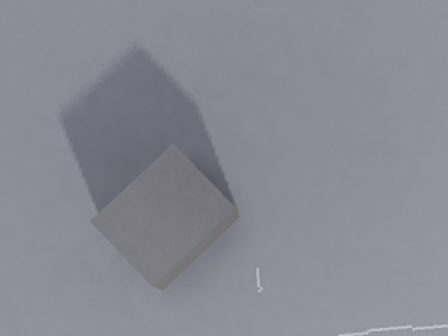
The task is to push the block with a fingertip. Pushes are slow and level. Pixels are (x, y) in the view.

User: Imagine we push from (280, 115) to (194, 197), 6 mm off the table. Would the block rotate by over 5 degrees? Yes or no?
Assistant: No
